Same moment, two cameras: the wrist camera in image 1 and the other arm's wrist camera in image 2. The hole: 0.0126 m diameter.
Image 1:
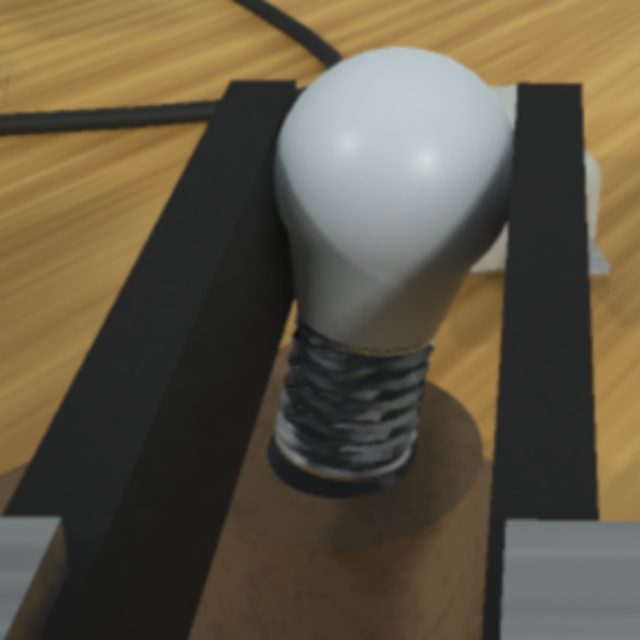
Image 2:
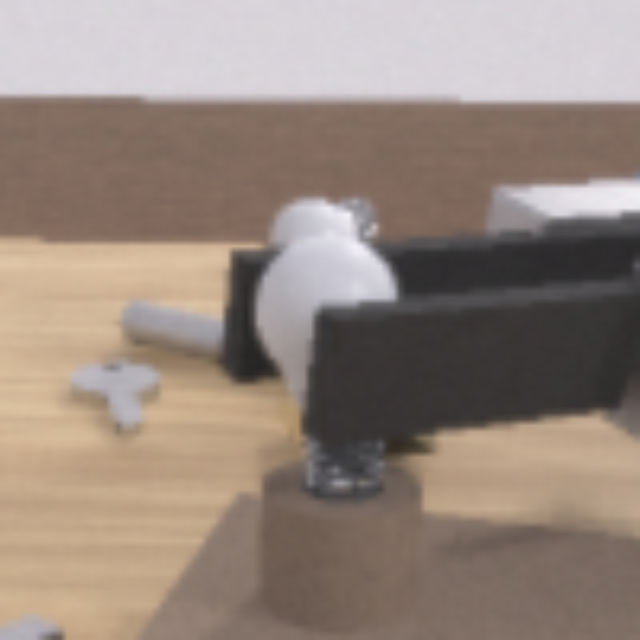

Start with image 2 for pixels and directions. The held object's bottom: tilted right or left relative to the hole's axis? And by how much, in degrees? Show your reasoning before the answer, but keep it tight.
Bottom at [347, 478]
30 mm back along its center line: [321, 271]
If it were straight, that would be at [358, 271]
The difference has a component of 36.5 px left
At about 7.23 px/mm, that's 36.5 / 7.23 = 5.0 mm
Its top leans asin(5.0 / 30) = 10° that way, so its bottom points right
Final answer: Right, 10°
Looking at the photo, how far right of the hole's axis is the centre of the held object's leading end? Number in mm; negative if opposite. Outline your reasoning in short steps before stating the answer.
Bottom at [347, 478], hole at [342, 486]
Gap along the axis ≈ 1.1 mm
Pushed straight in, it lands at [347, 485]
Its miss has a component of 4.8 px right
Scale that way ≈ 6.77 px/mm
Offset = 4.8 / 6.77 = 0.7 mm
Final answer: 0.7
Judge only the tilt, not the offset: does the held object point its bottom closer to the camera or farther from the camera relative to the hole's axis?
Closer
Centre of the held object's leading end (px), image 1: [342, 443]
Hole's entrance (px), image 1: [343, 447]
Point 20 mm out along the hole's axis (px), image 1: [351, 238]
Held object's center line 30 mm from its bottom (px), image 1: [410, 108]
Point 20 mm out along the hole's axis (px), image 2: [348, 352]
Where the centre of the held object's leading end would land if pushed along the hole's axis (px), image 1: [342, 454]
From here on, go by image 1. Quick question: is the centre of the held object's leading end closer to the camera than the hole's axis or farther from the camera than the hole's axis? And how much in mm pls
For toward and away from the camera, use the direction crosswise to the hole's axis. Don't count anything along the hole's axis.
Closer, 0.9 mm
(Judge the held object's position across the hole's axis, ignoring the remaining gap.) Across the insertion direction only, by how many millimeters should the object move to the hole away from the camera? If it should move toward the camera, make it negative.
+0.9 mm
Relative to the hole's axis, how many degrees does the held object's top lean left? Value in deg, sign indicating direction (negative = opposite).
-8
